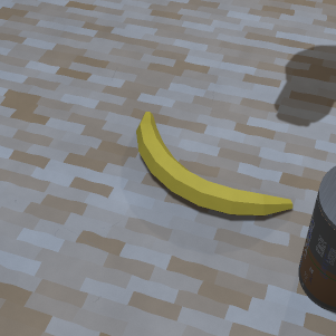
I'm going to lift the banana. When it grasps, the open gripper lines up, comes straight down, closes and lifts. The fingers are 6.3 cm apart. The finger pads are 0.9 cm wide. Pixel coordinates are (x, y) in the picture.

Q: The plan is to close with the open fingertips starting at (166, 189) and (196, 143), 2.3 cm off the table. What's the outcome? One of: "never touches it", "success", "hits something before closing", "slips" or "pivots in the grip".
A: slips
